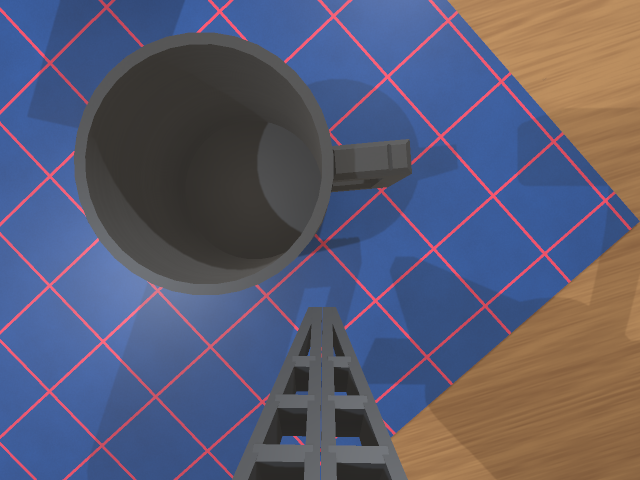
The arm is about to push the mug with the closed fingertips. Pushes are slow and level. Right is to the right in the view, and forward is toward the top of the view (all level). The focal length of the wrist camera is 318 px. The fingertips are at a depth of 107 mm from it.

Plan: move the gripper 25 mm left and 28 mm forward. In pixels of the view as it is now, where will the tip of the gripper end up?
(247, 231)

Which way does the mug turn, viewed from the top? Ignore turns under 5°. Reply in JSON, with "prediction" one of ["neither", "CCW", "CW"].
{"prediction": "CW"}

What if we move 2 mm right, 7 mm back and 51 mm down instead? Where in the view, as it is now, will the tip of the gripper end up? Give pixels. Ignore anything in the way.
(326, 298)

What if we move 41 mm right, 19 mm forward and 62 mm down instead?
(399, 246)

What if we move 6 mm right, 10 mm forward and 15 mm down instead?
(337, 278)

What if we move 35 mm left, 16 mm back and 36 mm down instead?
(245, 327)

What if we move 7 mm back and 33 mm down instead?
(322, 308)

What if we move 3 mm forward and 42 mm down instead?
(322, 282)

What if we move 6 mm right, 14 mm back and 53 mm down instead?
(333, 312)

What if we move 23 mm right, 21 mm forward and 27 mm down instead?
(377, 246)
